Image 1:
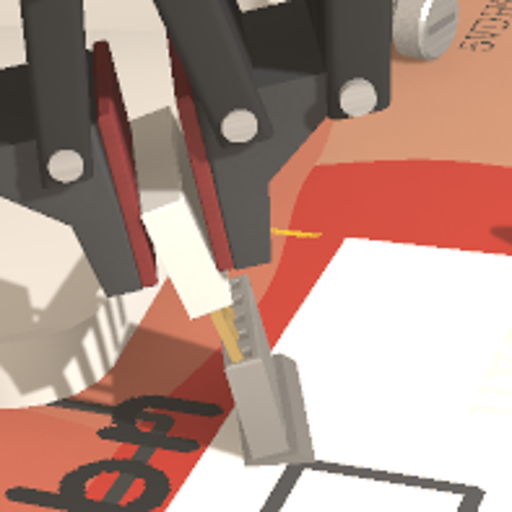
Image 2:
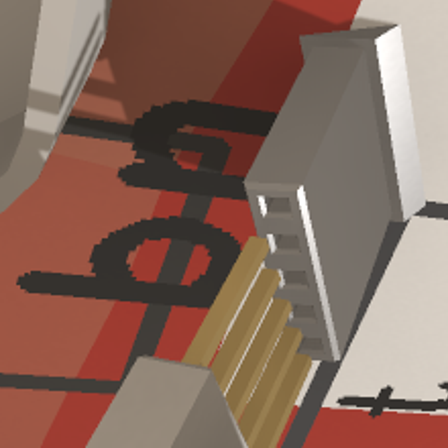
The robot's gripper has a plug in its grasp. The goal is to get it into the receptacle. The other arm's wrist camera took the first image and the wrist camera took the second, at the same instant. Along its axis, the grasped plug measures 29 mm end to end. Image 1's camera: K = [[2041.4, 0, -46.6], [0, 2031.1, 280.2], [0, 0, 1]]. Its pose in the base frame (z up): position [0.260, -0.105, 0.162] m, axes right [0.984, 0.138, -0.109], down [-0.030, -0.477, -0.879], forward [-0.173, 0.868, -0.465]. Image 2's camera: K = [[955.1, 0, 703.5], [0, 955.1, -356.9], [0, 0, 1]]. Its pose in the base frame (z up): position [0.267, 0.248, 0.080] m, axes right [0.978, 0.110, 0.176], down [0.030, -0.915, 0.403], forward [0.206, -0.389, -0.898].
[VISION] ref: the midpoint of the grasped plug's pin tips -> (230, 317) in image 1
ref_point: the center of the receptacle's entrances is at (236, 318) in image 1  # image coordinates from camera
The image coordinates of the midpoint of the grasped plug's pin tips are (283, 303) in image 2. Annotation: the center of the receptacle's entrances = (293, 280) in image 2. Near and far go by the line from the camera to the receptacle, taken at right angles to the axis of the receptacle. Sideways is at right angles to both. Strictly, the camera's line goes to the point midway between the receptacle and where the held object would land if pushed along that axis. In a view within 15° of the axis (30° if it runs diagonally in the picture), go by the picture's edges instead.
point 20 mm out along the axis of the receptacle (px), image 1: (199, 199)
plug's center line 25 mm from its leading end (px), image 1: (165, 181)
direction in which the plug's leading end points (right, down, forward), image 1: [0.42, 0.76, 0.49]
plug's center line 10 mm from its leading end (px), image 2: (221, 430)
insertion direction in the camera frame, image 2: [0.03, -0.41, 0.91]
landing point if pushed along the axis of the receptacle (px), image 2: (289, 289)
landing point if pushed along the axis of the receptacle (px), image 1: (232, 324)
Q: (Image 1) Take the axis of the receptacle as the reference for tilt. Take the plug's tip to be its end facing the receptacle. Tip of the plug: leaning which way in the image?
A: Right
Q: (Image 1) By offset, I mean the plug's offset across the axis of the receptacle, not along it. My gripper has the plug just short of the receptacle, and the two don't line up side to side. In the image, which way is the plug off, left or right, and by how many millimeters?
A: Left, 1 mm
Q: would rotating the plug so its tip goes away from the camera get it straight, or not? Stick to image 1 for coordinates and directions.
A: no
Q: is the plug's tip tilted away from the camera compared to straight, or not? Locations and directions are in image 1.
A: yes
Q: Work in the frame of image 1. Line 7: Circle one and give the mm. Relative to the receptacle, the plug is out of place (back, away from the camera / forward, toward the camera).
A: Forward, toward the camera, 1 mm
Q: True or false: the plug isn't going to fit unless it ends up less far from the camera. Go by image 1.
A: False
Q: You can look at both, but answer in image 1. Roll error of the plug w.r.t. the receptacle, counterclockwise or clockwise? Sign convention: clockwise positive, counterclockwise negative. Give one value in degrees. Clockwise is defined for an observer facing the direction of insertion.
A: 0.0
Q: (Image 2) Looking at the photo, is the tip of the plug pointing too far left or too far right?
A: It's pointing too far right.
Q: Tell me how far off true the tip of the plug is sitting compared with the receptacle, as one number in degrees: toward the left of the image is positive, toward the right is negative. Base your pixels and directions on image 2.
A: -3.8°
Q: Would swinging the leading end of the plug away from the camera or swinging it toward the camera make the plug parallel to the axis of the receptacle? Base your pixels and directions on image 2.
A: away
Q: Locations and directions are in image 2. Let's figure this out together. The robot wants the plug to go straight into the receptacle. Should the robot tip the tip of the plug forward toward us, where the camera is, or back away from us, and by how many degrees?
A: Back away from us, 7.4 degrees.
